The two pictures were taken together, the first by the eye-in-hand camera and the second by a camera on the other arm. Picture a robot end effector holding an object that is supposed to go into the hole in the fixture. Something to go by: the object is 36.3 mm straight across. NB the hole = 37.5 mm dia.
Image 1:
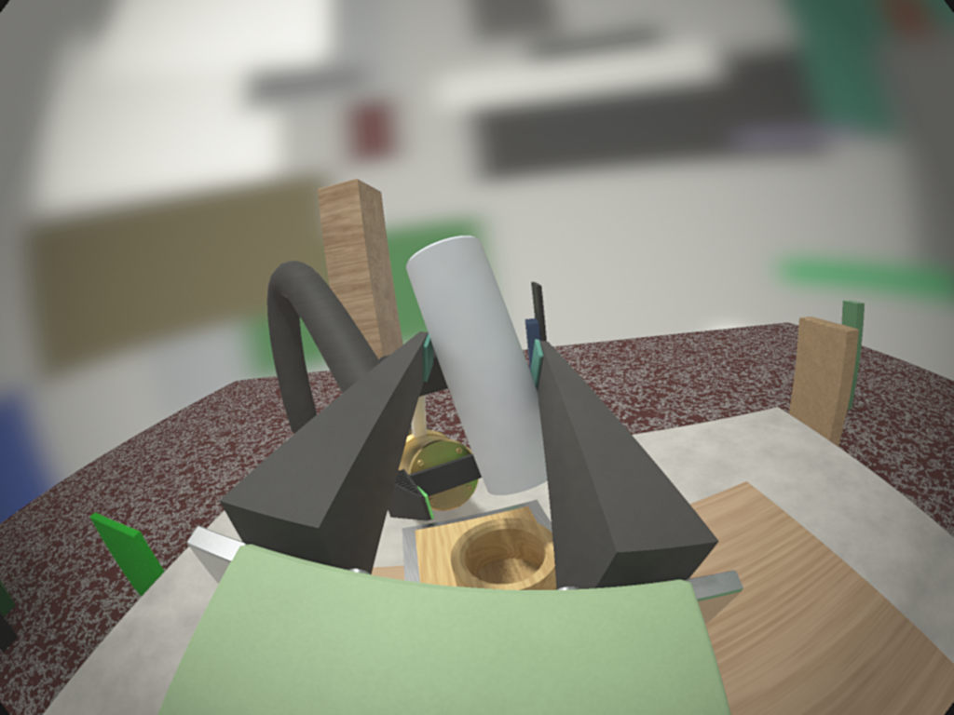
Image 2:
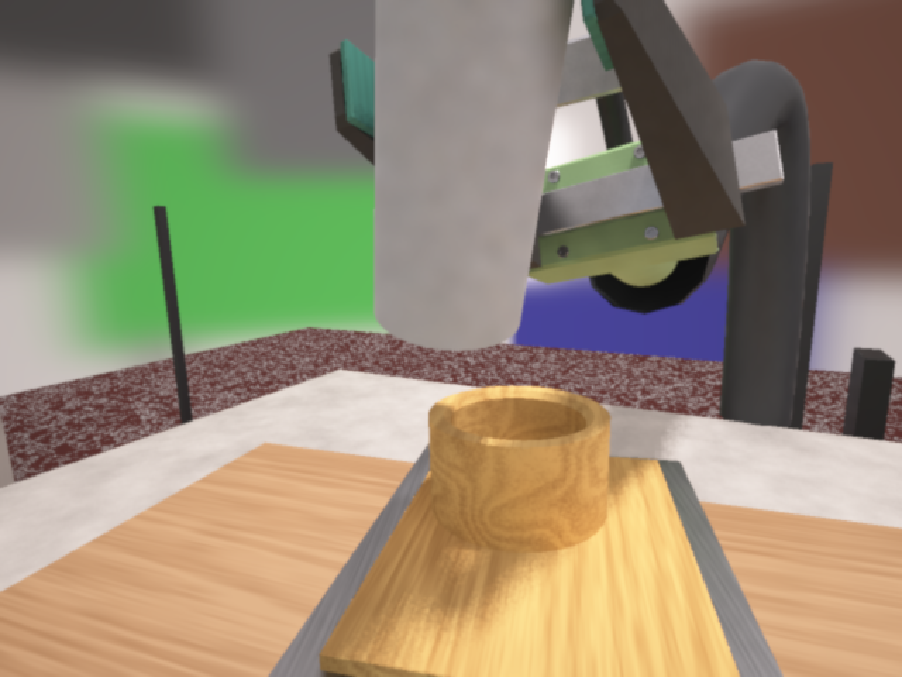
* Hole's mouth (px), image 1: (504, 551)
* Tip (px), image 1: (524, 476)
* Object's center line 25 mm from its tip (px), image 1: (506, 426)
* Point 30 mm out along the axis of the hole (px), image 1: (498, 501)
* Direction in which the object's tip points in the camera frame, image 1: [0.34, 0.94, -0.03]
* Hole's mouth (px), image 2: (517, 411)
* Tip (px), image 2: (447, 312)
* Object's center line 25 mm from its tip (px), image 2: (456, 213)
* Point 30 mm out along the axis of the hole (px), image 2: (517, 305)
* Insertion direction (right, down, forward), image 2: [0.02, 0.98, 0.19]
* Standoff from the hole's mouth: 0.030 m
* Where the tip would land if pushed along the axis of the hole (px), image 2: (450, 425)
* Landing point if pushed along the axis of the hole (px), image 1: (528, 525)
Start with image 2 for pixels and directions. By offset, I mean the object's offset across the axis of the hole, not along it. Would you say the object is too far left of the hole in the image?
Yes
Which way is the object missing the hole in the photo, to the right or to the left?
It's missing it to the left.
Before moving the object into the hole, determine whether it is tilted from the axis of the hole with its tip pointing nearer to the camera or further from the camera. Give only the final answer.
Further
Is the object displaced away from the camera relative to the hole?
No
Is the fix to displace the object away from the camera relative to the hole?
Yes
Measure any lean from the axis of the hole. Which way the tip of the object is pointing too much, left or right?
It points too much to the left.
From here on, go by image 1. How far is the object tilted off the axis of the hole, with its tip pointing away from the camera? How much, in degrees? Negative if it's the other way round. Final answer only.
-15
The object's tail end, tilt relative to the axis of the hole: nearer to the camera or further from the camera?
Further
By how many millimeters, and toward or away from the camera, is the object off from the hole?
17 mm away from the camera.
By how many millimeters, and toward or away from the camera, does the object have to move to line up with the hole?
17 mm toward the camera.
